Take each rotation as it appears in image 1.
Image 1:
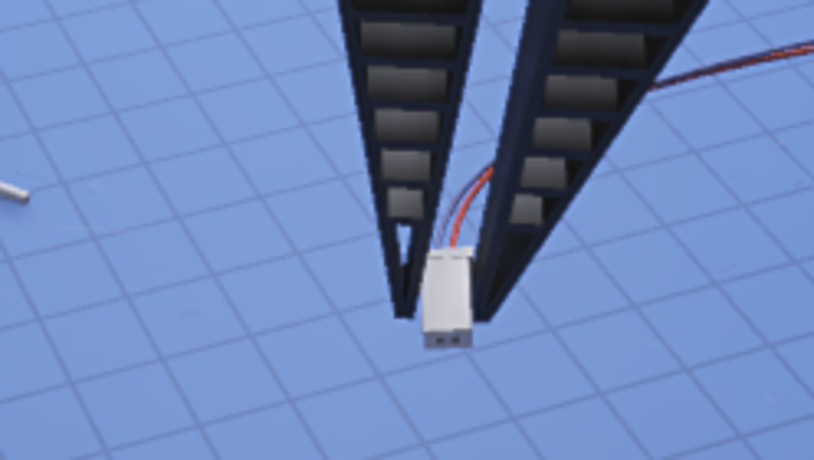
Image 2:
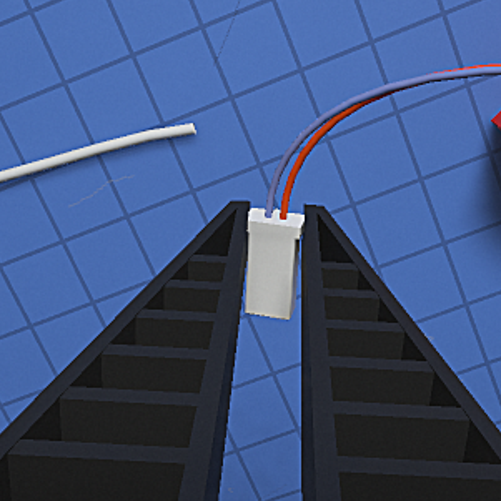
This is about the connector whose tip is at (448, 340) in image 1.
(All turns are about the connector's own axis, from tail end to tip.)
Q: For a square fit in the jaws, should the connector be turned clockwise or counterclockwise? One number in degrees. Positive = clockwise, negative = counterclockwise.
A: 11.7
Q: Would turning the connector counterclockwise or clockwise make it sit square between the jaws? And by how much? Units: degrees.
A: clockwise, 11.7 deg
